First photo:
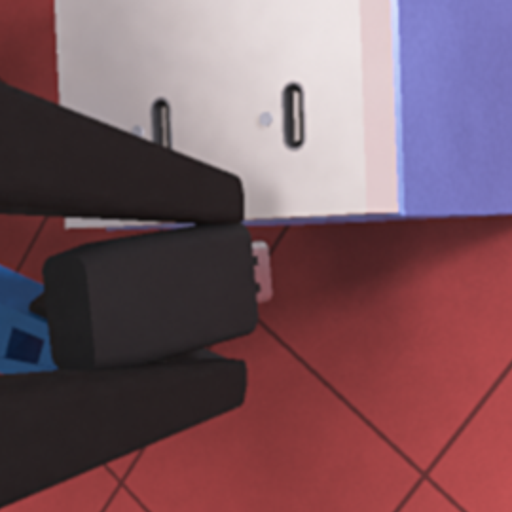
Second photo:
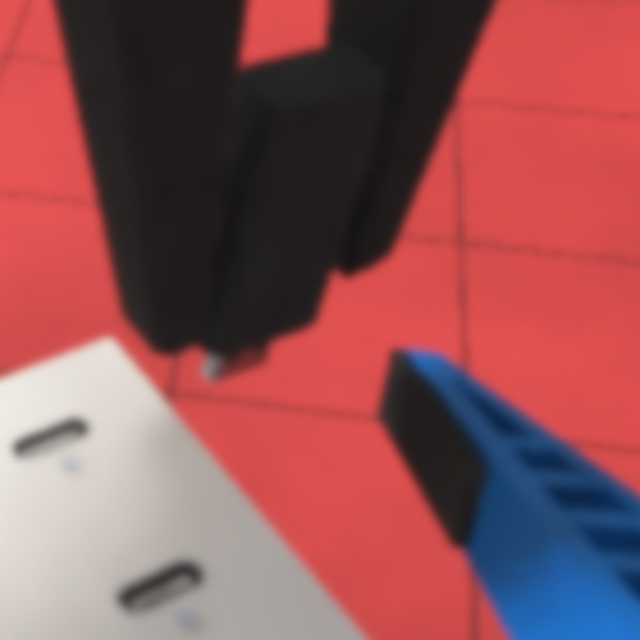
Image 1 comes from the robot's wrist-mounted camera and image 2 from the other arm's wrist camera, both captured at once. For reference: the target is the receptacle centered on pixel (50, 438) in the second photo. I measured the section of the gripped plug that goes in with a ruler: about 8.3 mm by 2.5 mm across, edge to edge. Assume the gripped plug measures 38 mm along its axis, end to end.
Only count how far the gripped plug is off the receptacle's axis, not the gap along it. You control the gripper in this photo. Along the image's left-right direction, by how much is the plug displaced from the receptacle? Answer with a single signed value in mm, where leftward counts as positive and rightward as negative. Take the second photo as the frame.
-19.5 mm

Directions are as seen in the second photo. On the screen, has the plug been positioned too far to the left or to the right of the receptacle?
It has been positioned too far to the right.

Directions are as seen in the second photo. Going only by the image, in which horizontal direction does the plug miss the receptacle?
Rightward

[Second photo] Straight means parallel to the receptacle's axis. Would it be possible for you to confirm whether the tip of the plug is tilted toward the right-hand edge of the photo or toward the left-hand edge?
It is tilted toward the left-hand edge.

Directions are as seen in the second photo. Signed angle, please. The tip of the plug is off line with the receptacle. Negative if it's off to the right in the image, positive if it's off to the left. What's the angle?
6°

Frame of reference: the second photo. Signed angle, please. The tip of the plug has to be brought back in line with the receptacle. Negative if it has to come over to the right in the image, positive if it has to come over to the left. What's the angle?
-6°

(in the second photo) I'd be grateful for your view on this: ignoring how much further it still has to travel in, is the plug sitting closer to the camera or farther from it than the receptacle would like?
farther

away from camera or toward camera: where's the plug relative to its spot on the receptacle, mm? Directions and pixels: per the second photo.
away from camera, 8.5 mm
